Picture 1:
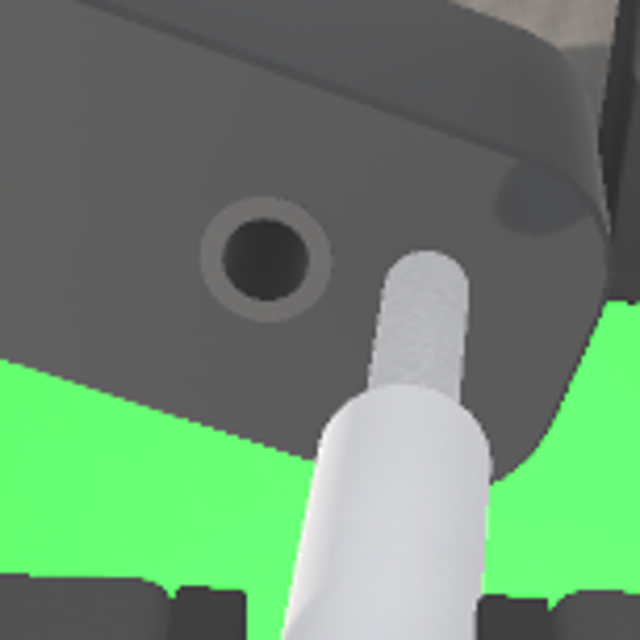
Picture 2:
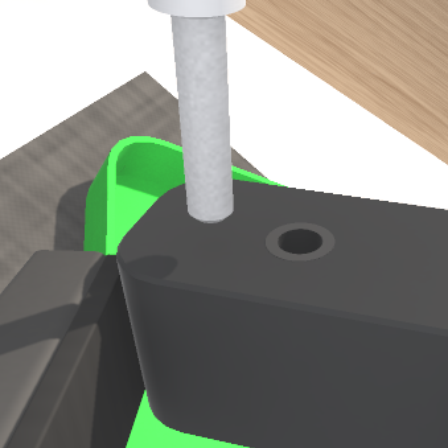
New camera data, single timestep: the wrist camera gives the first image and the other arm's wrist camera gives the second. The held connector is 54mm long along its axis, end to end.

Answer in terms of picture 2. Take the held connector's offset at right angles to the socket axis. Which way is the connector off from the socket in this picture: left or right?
left

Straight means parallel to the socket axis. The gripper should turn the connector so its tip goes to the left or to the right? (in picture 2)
So the tip goes to the right.

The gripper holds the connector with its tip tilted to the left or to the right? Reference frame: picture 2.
The tip is tilted to the left.
